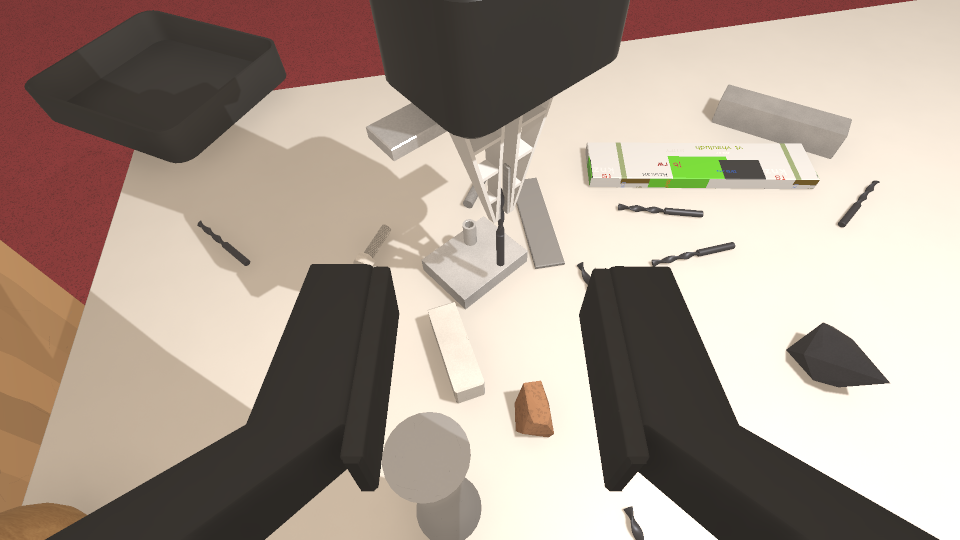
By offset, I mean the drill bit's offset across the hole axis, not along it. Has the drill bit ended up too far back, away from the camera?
No

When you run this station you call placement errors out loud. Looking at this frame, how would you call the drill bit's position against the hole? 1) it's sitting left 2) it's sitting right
2

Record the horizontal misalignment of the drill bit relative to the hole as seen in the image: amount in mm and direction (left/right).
19.3 mm right

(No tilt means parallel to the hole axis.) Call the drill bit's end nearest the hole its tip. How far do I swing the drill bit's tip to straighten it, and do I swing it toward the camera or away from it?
2.7°, away from the camera
